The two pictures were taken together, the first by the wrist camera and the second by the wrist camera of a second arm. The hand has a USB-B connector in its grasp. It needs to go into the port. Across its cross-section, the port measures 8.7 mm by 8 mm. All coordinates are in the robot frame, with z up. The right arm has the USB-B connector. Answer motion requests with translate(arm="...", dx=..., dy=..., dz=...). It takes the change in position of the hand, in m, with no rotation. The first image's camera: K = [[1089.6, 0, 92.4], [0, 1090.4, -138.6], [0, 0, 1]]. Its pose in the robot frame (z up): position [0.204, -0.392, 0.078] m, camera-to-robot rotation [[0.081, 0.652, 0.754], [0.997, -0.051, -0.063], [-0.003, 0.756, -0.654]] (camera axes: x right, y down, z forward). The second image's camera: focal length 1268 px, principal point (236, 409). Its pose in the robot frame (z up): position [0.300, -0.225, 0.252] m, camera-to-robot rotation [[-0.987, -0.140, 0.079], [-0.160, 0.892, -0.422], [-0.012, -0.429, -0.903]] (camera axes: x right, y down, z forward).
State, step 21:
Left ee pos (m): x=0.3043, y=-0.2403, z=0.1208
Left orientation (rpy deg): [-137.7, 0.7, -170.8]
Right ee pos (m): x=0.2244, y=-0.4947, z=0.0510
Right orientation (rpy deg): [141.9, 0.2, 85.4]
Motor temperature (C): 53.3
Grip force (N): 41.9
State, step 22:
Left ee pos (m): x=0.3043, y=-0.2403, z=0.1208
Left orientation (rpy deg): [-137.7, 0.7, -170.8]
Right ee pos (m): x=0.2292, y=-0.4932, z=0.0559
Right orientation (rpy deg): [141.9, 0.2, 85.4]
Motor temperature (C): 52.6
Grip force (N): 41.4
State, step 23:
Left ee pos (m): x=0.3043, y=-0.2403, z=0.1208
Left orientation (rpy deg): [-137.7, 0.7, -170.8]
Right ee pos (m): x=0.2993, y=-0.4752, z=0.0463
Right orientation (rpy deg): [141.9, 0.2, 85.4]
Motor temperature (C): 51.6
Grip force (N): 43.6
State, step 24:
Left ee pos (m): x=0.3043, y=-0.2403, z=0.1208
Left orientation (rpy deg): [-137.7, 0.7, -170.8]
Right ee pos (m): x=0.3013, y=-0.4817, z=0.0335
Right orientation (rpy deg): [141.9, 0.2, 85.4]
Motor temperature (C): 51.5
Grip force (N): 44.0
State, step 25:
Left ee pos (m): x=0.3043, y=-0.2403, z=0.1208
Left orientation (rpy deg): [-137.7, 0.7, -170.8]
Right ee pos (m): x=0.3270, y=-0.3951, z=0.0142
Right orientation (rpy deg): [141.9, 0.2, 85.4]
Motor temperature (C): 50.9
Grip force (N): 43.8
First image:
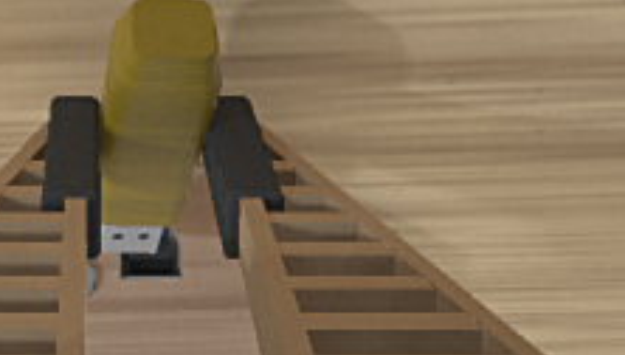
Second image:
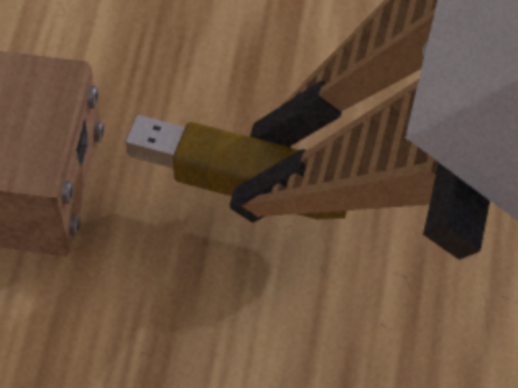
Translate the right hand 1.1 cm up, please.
translate(arm="right", dx=0.0000, dy=0.0000, dz=0.0110)
